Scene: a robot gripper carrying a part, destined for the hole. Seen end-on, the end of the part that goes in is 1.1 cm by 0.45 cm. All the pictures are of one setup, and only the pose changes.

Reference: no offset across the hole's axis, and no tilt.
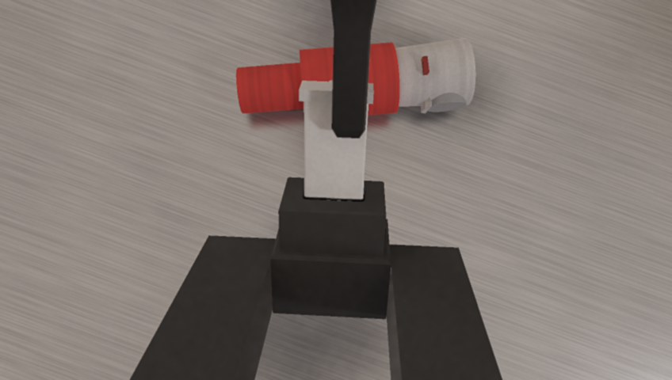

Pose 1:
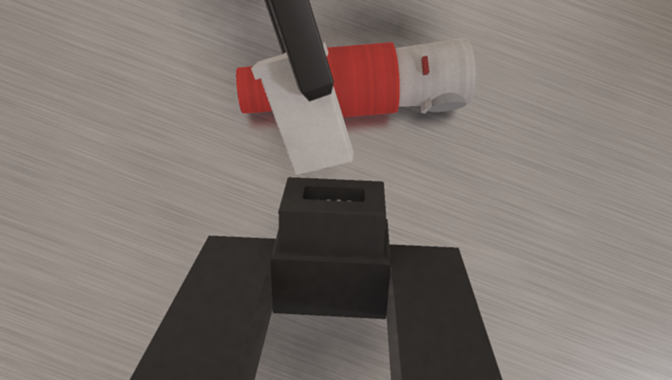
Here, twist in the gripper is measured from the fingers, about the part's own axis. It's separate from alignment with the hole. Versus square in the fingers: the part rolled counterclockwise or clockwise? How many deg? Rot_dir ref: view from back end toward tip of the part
clockwise, 16.7°

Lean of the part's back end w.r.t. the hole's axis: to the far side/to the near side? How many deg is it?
far side, 4.2°

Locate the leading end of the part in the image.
(325, 164)

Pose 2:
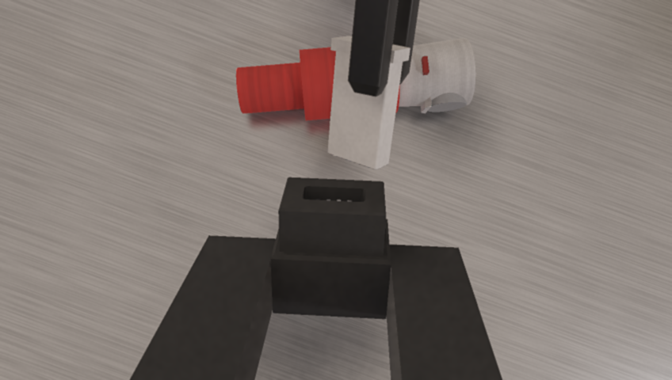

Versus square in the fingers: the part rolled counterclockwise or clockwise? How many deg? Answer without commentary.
clockwise, 10.3°

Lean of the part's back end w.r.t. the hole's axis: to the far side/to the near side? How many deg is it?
far side, 4.2°

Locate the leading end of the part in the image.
(357, 159)

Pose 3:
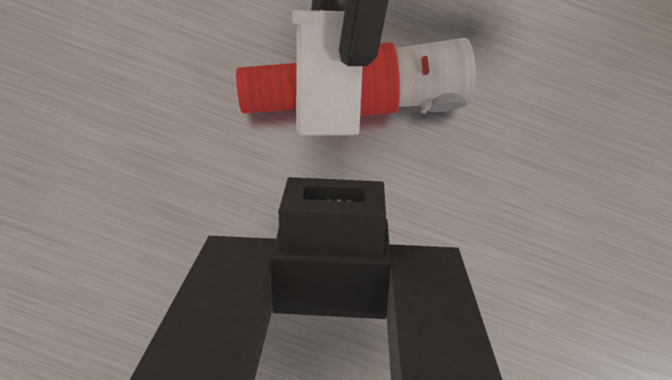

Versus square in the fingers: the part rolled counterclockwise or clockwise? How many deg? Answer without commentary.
clockwise, 18.6°

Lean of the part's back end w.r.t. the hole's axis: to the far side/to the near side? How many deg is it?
far side, 8.4°

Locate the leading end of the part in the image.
(327, 132)

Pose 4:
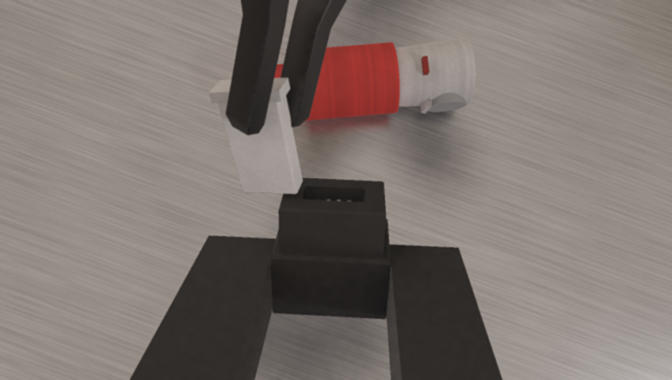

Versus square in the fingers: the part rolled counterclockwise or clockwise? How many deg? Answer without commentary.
counterclockwise, 23.8°

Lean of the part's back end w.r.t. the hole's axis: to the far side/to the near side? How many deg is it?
near side, 5.7°

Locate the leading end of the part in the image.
(272, 187)

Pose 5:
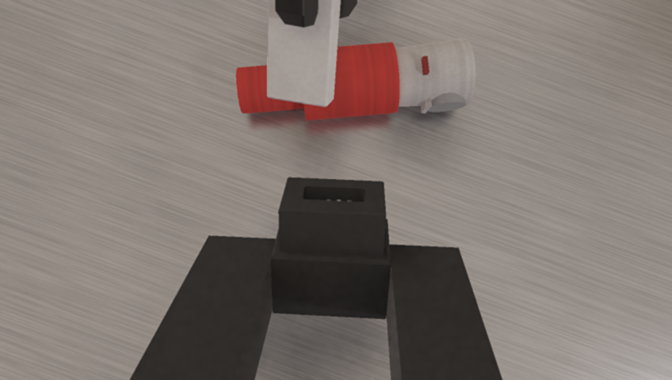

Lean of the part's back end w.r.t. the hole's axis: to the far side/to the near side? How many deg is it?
near side, 0.1°

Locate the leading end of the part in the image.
(300, 98)

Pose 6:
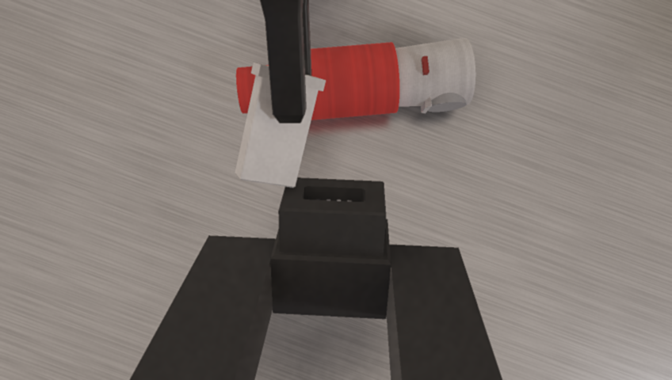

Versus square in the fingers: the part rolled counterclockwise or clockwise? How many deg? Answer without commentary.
counterclockwise, 22.0°

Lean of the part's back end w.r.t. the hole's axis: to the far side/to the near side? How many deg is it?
far side, 15.0°

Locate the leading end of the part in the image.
(264, 180)

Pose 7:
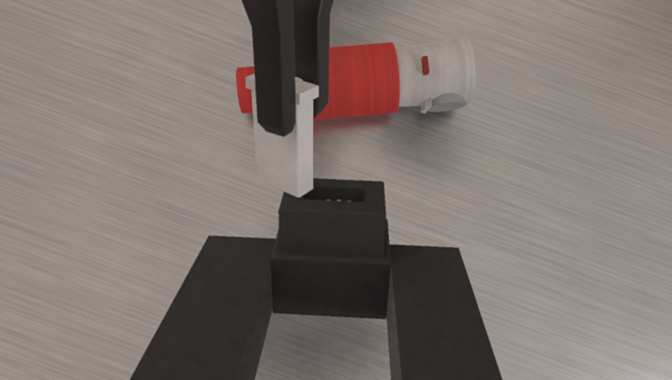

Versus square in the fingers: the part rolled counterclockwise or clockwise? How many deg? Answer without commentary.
clockwise, 5.8°

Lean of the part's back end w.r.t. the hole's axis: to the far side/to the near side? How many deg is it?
near side, 2.9°

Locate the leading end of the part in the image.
(284, 184)
